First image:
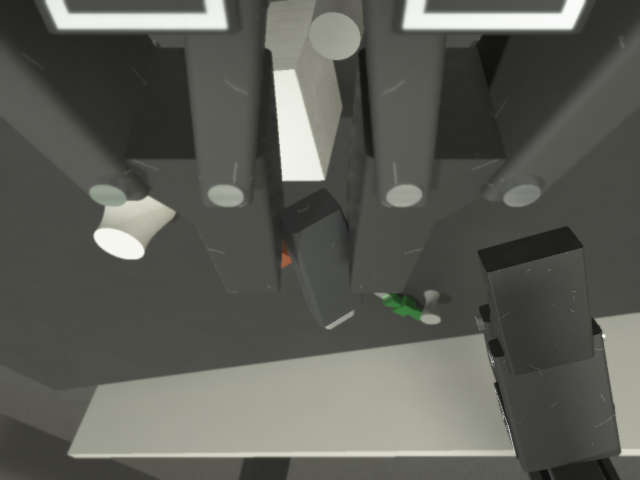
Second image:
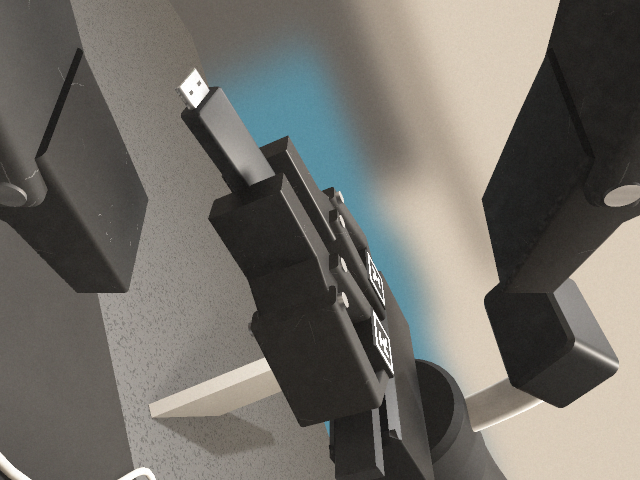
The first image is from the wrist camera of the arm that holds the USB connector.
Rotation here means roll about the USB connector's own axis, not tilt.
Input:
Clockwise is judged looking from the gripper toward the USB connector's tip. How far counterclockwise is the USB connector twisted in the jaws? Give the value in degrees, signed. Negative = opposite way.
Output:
30
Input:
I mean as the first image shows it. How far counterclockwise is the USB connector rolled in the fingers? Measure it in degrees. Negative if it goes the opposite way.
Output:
30
